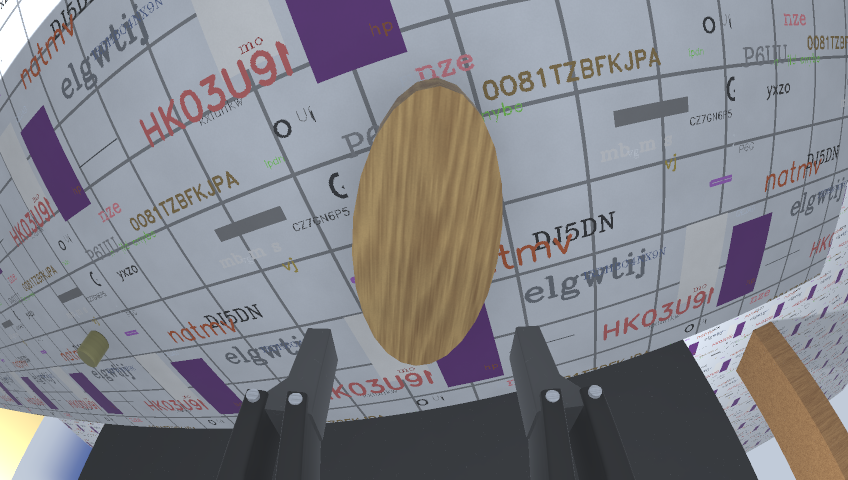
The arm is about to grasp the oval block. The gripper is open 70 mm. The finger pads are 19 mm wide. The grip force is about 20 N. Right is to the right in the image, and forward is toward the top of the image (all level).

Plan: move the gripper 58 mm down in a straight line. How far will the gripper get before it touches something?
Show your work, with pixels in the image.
Path of the gripper's tip: (423, 346) to (422, 260)
Height above the table: 69 mm to 11 mm
After 45 mm, a finger hits the oval block at (497, 260).
Answer: About 45 mm
